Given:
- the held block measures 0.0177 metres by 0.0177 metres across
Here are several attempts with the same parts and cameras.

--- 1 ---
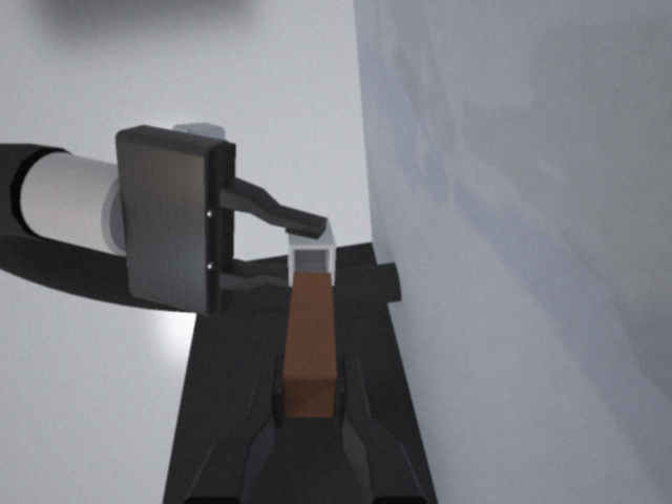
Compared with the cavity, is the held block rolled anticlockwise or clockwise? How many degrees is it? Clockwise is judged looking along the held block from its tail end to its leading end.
0°
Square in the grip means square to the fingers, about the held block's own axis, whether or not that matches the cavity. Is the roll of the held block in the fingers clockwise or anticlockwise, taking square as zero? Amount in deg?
0°
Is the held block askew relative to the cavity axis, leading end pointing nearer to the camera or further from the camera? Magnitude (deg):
1° further

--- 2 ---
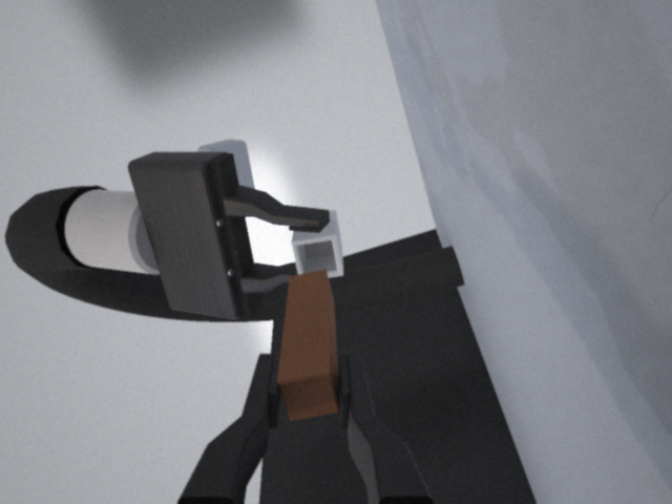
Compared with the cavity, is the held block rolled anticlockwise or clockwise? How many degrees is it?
2° anticlockwise
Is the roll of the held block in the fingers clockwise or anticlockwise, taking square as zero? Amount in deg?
14° anticlockwise
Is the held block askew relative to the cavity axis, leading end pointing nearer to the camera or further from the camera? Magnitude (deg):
0°

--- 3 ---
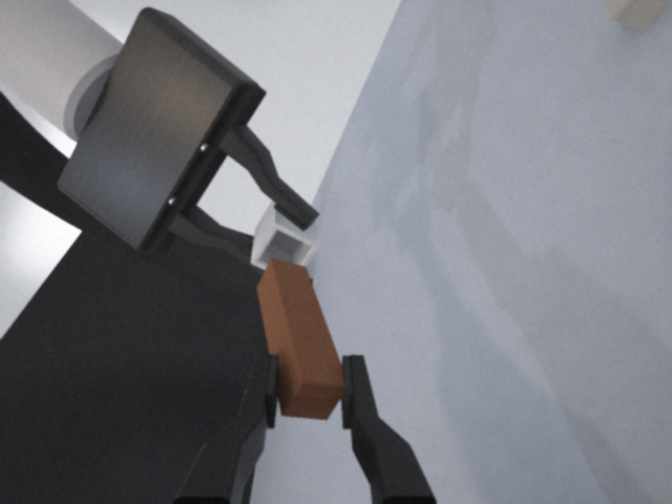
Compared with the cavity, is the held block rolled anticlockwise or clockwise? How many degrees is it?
7° anticlockwise
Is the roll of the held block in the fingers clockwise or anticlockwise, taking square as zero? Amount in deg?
23° clockwise
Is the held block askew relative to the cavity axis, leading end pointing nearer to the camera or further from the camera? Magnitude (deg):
5° nearer

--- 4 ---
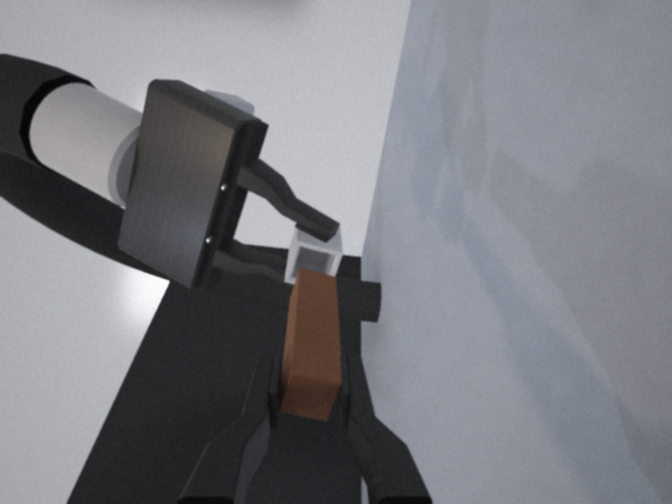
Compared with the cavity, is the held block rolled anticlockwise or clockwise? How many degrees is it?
1° clockwise
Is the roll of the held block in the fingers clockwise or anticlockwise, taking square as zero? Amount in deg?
15° clockwise
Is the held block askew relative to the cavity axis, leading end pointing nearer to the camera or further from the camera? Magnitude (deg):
0°

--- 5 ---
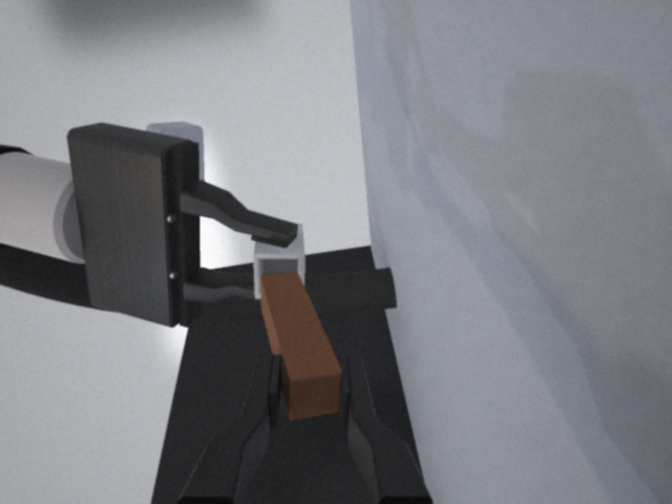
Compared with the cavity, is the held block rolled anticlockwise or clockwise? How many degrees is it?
0°
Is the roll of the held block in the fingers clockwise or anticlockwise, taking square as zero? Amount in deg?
0°

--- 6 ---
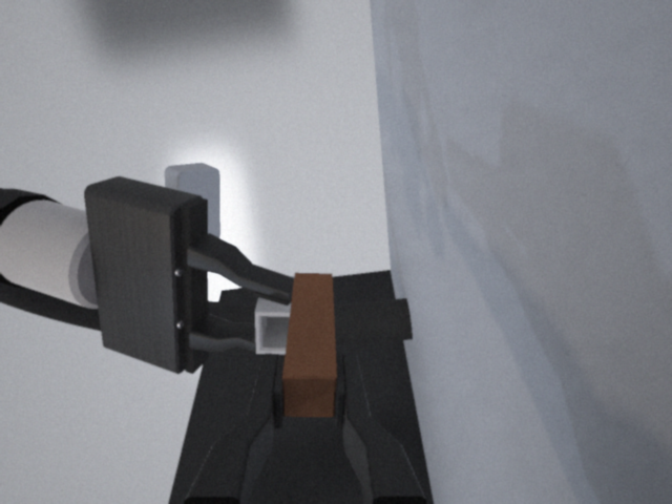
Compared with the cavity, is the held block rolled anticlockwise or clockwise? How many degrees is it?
0°
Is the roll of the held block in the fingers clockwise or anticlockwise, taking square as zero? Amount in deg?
0°
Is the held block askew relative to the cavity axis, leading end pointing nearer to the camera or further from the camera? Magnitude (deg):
1° nearer

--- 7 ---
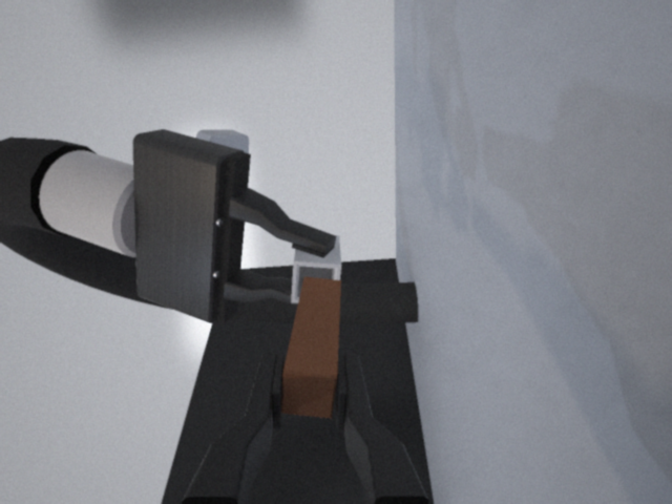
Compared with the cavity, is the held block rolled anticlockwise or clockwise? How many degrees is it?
0°
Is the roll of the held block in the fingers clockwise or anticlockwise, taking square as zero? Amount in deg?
3° clockwise
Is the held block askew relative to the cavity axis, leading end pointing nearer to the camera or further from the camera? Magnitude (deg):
3° further

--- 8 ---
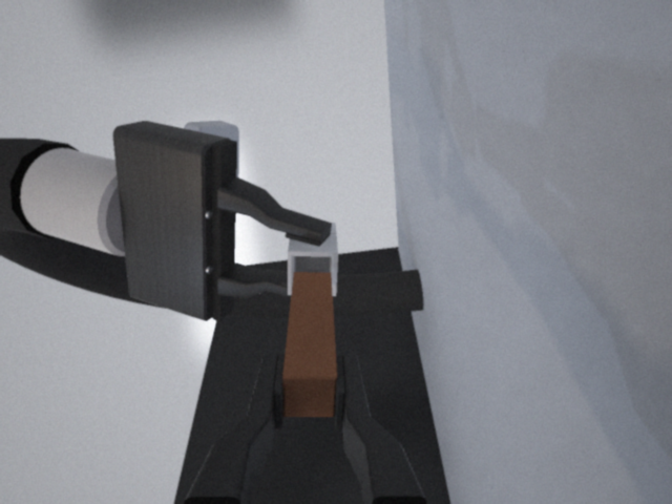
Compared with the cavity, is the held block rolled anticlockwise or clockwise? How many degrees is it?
0°
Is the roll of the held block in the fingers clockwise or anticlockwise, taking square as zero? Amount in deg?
0°
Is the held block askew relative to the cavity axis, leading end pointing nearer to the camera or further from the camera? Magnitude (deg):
0°
